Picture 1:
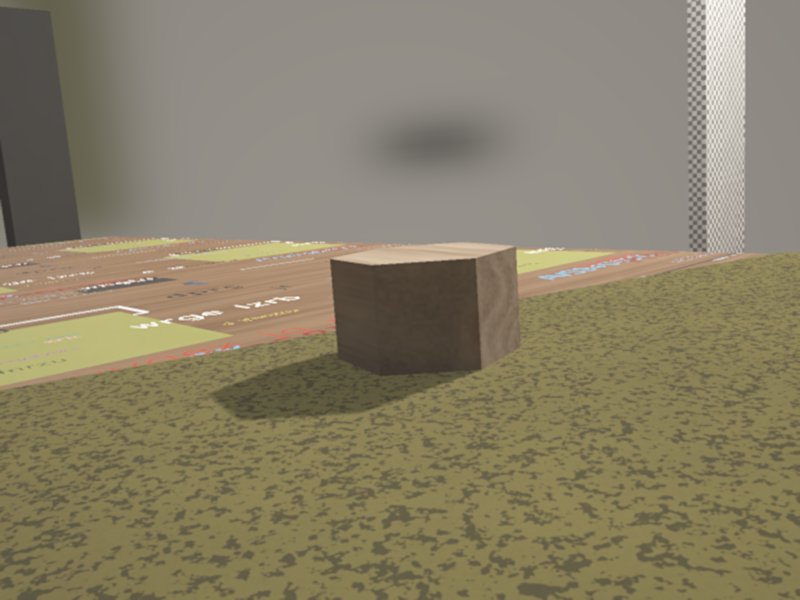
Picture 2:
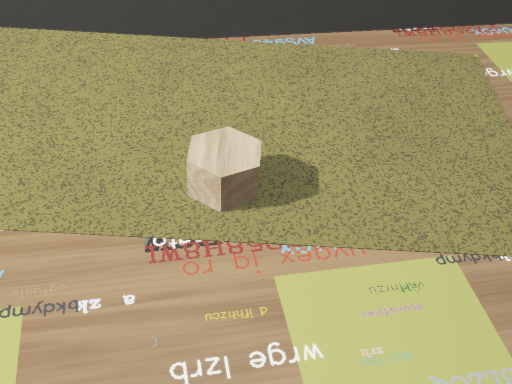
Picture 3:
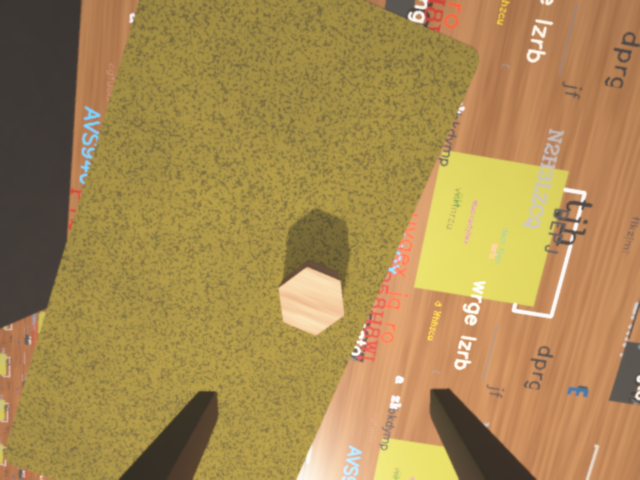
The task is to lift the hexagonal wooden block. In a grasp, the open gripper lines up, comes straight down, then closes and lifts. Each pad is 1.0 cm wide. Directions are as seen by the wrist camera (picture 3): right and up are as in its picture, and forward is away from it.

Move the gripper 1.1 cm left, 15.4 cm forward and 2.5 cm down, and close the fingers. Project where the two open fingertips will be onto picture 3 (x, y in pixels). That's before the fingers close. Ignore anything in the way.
(263, 341) and (350, 340)

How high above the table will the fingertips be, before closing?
1.4 cm

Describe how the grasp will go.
The fingers miss it, and close on air.
